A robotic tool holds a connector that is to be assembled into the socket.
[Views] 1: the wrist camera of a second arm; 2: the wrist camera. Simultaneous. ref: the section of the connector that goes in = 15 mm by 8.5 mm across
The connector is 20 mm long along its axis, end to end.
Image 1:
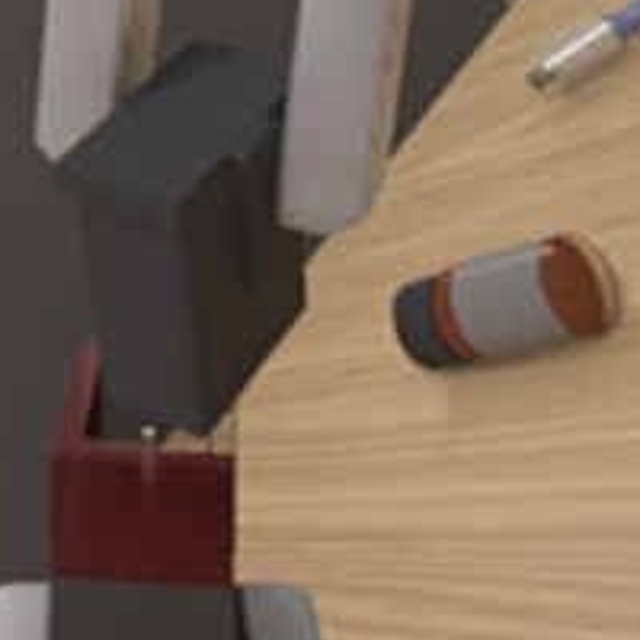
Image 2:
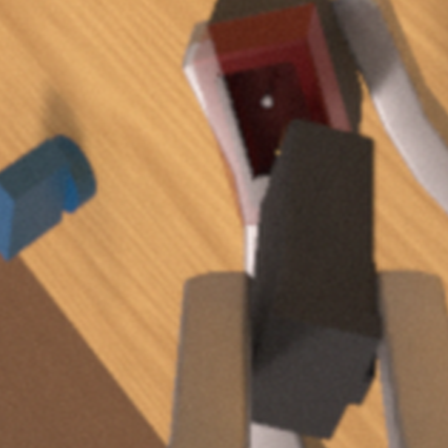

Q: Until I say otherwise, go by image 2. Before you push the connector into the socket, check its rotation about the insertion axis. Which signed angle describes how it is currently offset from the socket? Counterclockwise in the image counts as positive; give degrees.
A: -31°
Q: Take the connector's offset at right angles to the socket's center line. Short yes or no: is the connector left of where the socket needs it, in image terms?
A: No
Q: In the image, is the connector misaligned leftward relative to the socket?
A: No
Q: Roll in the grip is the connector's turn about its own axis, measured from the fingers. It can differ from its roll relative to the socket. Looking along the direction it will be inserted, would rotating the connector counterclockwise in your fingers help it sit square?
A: Yes
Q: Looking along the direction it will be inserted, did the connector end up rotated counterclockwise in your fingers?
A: No
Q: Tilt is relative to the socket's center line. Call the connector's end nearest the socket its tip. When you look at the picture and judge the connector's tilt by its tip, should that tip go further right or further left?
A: The tip should go further right.
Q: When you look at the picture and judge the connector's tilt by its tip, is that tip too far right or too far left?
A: The tip is too far left.
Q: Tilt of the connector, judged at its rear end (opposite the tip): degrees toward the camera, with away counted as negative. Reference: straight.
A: -21°
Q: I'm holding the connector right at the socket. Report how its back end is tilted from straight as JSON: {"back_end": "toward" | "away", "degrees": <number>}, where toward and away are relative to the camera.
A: {"back_end": "away", "degrees": 21}
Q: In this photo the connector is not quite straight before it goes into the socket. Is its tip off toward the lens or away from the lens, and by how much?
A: Toward the lens, 21°
